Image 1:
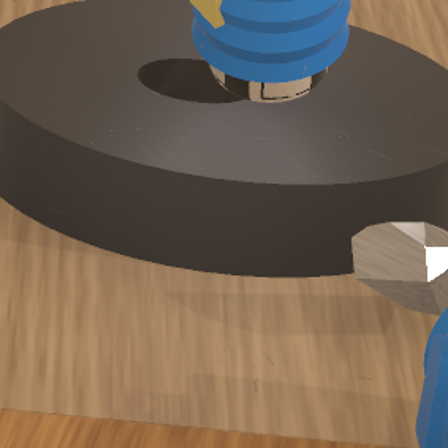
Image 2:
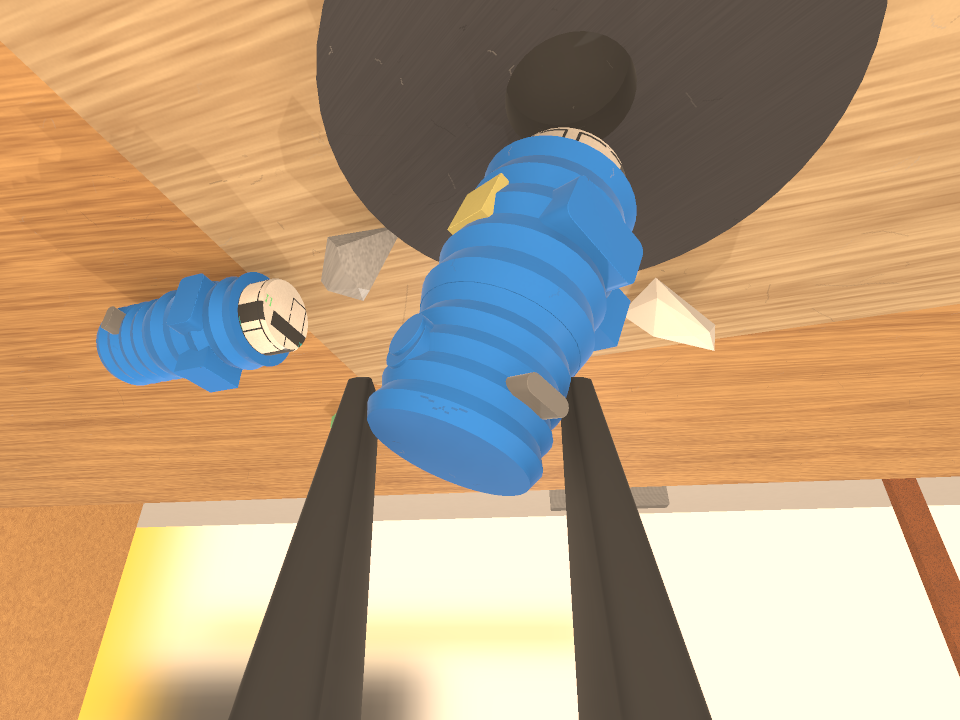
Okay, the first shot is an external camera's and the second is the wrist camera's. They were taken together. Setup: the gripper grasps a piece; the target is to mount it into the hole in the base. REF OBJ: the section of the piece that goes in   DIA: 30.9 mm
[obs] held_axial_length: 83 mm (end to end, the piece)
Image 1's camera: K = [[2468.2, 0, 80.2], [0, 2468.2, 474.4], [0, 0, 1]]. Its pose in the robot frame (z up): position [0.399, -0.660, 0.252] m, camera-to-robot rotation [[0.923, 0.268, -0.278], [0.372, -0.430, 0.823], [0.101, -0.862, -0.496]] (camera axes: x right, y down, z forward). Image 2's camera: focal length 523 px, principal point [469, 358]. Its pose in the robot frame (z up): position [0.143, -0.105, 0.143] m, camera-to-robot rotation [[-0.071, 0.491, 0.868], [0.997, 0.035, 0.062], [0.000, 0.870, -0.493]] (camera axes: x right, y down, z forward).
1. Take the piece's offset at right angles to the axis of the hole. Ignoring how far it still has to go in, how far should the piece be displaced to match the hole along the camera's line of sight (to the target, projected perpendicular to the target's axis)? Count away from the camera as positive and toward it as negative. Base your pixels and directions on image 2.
-18 mm

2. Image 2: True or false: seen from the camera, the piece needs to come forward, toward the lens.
True

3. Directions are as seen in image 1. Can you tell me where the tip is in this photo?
[268, 64]

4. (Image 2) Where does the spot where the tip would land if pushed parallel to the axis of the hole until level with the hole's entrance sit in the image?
[566, 158]

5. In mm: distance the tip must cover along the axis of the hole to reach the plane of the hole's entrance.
8 mm

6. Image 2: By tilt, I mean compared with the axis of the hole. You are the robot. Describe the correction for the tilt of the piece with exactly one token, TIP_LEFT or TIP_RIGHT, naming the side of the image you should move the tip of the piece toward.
TIP_LEFT

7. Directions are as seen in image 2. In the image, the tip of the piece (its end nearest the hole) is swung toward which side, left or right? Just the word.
right

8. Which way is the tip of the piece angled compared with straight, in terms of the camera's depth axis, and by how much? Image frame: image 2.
Away from the camera, 7°

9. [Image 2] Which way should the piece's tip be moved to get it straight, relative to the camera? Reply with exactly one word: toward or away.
toward

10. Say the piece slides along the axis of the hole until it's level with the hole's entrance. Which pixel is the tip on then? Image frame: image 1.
[264, 91]

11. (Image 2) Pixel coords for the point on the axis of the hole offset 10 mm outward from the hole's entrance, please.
[573, 124]

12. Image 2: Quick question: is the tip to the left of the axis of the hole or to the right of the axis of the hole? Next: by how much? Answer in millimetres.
3 mm left

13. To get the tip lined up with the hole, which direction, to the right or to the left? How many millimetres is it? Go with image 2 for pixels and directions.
3 mm right

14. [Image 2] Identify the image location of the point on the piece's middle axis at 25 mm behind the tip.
[539, 243]

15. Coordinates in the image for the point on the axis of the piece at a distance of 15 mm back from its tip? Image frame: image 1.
[270, 19]

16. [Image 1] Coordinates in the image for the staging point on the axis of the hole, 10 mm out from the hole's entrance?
[201, 44]

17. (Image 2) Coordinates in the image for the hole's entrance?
[569, 98]

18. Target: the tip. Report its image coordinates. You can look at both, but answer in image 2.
[568, 177]

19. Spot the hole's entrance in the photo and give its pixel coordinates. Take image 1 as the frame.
[197, 80]

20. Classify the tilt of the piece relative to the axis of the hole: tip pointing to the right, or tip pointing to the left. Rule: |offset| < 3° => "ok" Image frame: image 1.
right

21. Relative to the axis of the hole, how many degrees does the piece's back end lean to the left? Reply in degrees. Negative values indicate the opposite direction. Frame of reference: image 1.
+5

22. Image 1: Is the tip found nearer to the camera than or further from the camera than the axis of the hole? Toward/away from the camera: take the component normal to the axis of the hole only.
nearer

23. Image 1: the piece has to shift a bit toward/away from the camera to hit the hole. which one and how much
away, 2 mm
